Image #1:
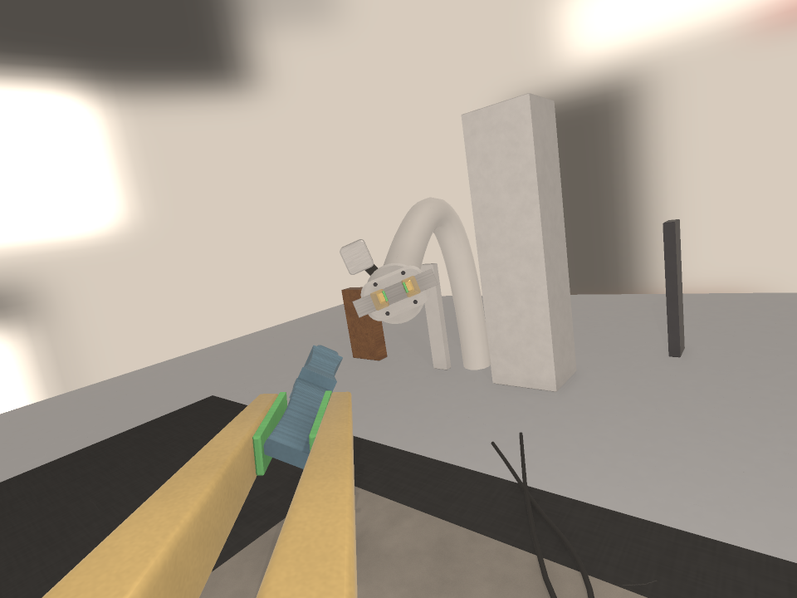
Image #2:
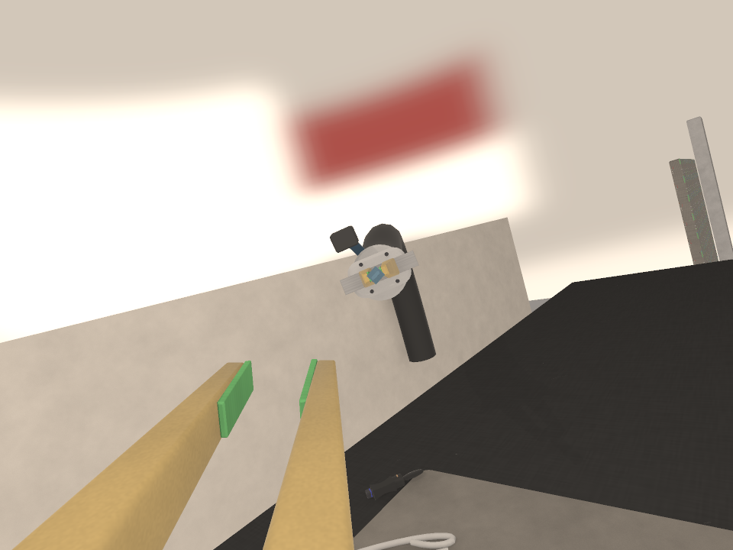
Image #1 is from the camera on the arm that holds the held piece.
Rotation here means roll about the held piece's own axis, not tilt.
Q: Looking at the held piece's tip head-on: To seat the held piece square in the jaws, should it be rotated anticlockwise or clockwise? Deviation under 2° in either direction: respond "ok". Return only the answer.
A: clockwise
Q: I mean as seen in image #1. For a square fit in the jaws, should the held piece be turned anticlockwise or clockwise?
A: anticlockwise
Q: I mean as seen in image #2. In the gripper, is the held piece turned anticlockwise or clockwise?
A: anticlockwise
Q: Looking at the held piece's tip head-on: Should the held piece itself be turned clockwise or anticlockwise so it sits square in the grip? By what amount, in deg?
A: clockwise, 26°
